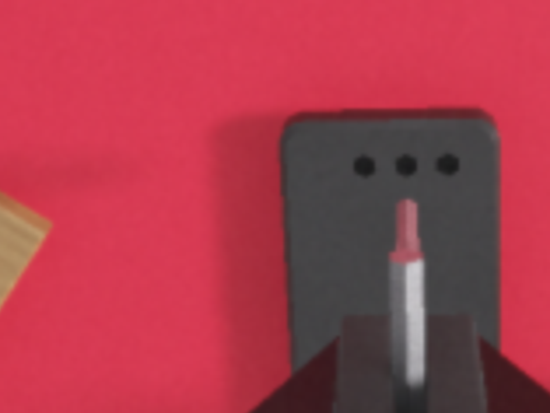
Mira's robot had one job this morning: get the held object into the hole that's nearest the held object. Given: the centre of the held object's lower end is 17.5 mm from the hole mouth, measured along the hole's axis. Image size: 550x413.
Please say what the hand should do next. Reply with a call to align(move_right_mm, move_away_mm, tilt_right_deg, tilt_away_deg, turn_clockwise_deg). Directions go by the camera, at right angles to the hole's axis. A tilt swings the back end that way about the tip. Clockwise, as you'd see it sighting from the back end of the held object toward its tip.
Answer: align(0.1, -0.1, 0, 0, 0)
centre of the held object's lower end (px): (406, 208)
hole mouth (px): (406, 165)
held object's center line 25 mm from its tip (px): (408, 285)
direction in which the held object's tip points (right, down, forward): [0.06, -0.26, 0.96]
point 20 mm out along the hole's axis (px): (407, 214)
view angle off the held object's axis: 23°
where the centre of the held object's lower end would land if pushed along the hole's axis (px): (405, 166)
